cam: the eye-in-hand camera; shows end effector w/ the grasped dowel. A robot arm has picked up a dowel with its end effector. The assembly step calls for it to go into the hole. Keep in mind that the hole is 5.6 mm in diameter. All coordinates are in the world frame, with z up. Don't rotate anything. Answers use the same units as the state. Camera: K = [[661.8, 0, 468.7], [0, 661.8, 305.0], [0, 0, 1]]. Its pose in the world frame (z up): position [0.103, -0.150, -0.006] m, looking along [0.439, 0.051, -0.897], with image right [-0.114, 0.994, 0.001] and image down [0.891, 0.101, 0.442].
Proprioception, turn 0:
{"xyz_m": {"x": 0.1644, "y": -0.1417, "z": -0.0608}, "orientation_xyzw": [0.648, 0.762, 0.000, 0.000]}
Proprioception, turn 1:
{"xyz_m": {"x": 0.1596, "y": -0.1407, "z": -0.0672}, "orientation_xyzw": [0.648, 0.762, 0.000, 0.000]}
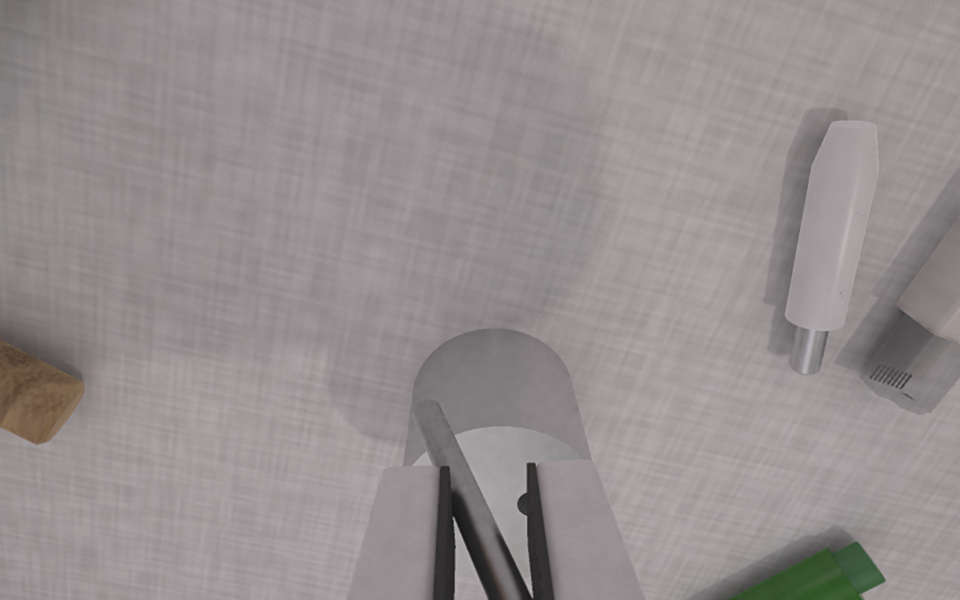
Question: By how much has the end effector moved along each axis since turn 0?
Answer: {"x": -0.0048, "y": 0.0010, "z": -0.0064}
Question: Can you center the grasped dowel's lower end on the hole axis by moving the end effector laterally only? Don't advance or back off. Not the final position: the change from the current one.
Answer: {"x": 0.0173, "y": 0.0188, "z": 0.0000}
